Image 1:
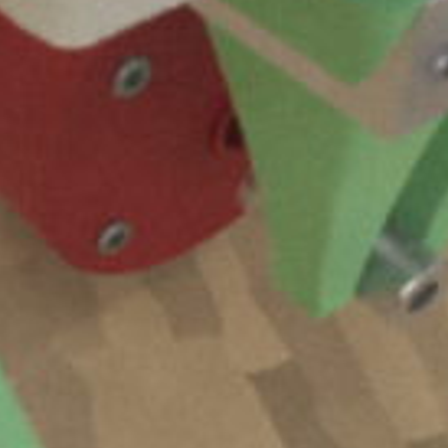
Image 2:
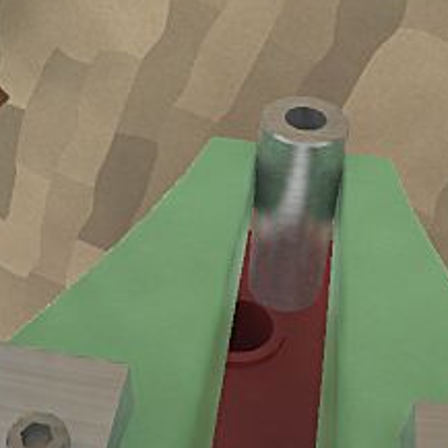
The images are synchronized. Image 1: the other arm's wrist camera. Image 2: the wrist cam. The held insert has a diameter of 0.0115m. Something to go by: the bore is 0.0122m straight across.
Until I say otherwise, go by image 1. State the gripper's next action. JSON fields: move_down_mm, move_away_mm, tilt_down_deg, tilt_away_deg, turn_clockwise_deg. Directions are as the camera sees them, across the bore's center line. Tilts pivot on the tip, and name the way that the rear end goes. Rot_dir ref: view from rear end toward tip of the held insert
{"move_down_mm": -5.4, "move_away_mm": 4.4, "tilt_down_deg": 2, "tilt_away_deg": 3, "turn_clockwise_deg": 0}
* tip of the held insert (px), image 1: (267, 176)
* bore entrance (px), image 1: (255, 118)
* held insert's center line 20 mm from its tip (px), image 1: (365, 252)
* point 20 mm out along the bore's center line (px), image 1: (347, 193)
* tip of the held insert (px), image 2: (284, 283)
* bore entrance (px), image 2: (236, 325)
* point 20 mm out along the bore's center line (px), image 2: (243, 232)
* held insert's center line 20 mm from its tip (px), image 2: (297, 183)
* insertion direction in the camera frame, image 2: [-0.10, 0.79, 0.61]
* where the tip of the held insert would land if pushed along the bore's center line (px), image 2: (278, 329)
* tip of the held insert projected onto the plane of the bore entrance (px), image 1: (220, 136)

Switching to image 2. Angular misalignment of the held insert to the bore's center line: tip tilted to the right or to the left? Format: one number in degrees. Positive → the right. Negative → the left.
+0.1
